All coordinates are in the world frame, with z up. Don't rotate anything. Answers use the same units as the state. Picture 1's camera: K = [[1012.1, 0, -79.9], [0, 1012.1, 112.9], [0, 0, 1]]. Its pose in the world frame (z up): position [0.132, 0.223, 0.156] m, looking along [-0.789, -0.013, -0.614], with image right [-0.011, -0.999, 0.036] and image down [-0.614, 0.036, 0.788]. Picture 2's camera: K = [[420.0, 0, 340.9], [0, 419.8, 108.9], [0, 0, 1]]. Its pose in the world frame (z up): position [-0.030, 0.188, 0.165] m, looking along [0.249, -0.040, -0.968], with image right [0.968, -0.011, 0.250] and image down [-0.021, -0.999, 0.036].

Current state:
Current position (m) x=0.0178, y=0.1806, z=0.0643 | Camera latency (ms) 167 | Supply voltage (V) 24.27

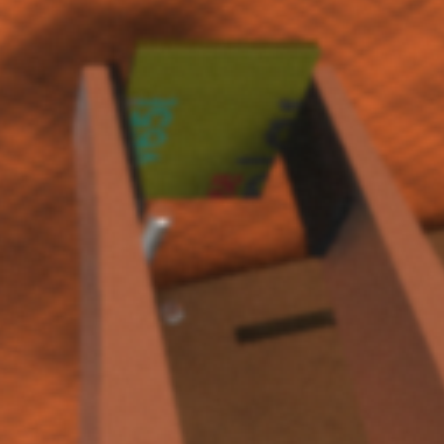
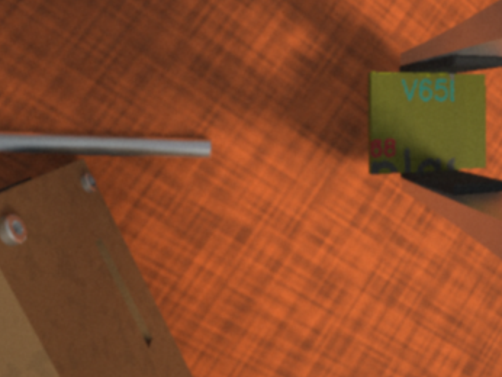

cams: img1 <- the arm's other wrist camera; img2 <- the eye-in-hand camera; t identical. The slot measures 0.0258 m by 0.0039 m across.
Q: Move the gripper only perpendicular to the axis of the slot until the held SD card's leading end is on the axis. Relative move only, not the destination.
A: x=0.0045, y=-0.0113, z=-0.0035
